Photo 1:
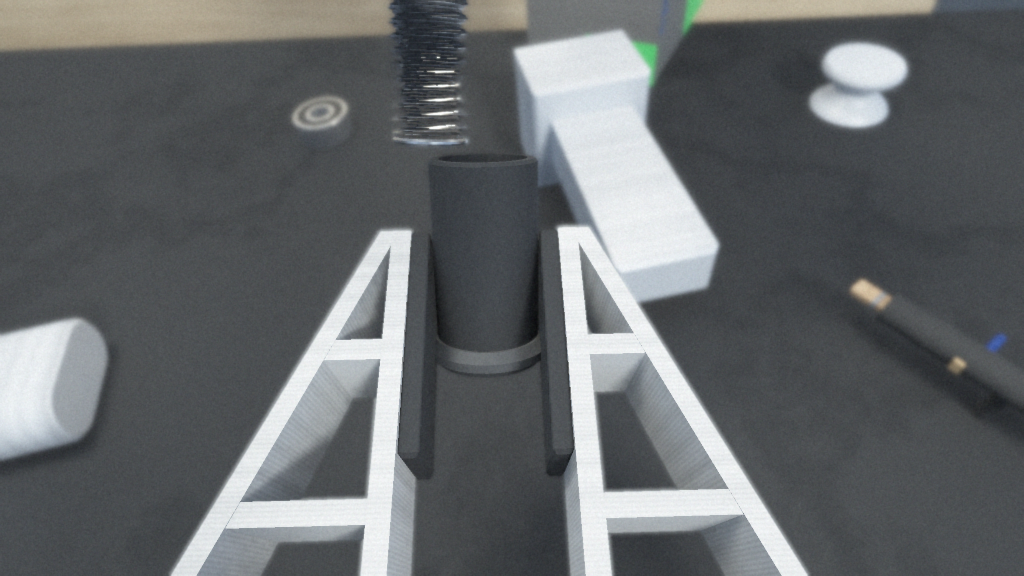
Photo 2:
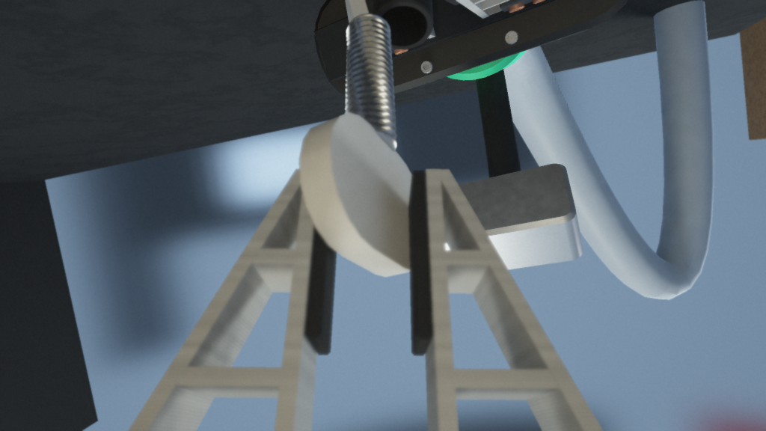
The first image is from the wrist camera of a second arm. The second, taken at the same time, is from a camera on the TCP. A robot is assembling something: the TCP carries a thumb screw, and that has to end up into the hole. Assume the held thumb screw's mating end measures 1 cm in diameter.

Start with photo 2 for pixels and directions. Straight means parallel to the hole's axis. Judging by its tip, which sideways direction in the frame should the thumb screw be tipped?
Right
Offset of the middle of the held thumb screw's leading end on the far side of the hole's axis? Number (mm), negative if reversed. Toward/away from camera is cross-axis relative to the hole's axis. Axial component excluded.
-0.1
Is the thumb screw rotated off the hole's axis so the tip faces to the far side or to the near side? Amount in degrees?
1 degree to the far side
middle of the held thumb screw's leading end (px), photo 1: (430, 143)
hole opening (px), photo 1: (483, 157)
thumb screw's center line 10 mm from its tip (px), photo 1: (429, 59)
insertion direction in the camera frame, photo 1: [0.02, 0.95, 0.31]
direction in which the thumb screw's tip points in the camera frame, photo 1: [-0.03, 0.95, 0.31]
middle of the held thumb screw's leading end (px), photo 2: (368, 31)
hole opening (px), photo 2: (402, 27)
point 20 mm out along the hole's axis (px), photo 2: (403, 96)
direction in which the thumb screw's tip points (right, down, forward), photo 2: [-0.03, -0.89, 0.45]
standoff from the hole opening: 1.6 mm
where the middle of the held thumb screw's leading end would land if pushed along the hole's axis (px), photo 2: (368, 26)
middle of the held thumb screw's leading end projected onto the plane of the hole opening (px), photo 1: (431, 155)
